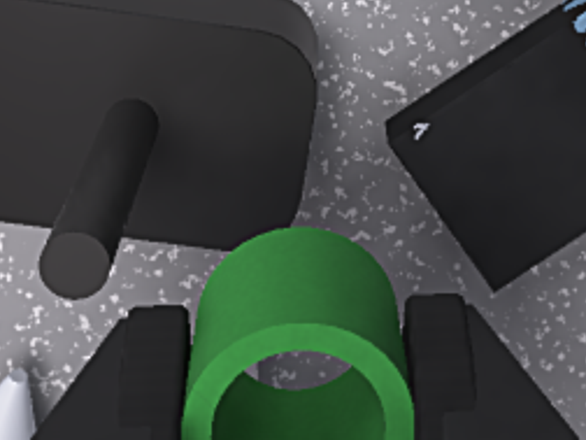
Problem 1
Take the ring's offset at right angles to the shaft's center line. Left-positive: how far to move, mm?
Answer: 27.4 mm
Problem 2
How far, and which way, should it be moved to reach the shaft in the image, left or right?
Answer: 27.4 mm left
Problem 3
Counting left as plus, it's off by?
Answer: -27.4 mm
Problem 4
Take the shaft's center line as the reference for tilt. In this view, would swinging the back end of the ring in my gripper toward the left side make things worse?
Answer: No
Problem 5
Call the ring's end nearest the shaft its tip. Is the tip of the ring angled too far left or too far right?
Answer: Too far left
